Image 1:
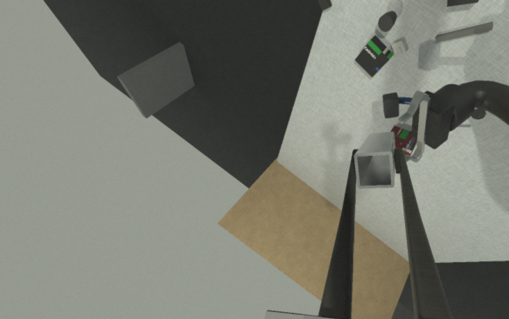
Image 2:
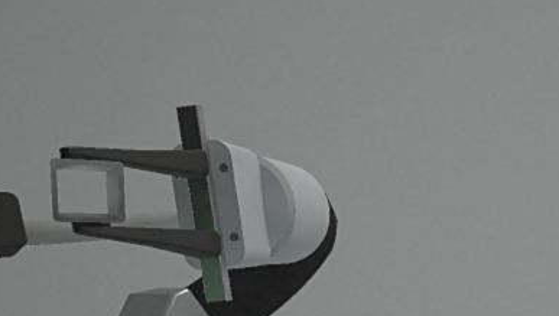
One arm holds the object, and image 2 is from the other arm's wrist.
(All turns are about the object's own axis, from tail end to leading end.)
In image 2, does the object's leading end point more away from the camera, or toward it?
Toward

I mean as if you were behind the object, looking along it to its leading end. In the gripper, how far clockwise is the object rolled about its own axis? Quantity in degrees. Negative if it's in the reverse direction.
-6

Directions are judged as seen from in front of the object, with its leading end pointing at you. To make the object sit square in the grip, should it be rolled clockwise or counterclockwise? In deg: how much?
Counterclockwise, 6 degrees

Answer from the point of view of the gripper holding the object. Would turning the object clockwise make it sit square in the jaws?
Yes
